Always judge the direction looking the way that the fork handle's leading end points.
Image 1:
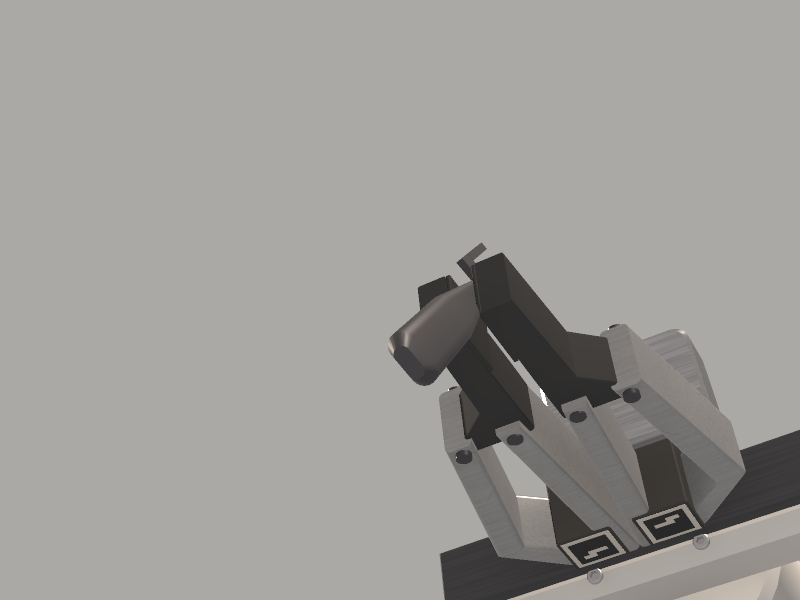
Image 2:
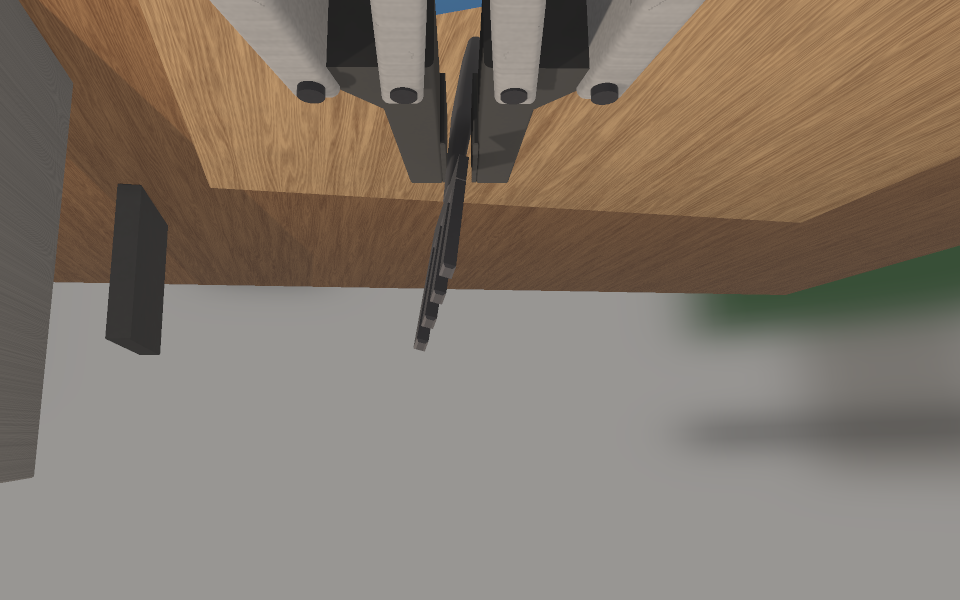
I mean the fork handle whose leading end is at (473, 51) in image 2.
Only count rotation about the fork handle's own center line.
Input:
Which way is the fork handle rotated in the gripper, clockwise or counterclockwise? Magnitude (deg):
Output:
Clockwise, 17°
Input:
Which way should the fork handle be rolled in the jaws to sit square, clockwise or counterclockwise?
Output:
Counterclockwise
